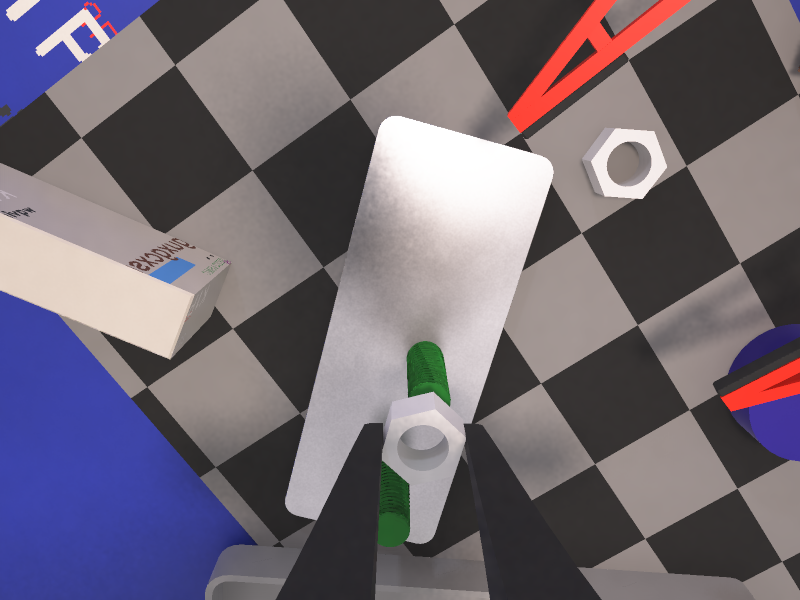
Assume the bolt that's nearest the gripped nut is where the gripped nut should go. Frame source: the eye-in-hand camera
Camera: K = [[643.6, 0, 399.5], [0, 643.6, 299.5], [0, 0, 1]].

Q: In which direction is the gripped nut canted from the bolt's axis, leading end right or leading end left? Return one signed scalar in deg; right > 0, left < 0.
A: 0
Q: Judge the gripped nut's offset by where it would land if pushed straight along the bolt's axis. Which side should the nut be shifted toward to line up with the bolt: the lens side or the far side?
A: the lens side
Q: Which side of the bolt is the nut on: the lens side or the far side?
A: the far side
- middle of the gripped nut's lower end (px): (421, 428)
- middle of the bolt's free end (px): (429, 402)
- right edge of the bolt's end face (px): (450, 401)
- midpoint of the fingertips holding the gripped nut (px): (423, 429)
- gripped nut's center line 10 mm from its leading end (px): (423, 447)
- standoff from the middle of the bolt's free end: 6 mm
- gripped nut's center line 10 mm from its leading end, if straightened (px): (422, 447)
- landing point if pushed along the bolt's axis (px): (421, 417)
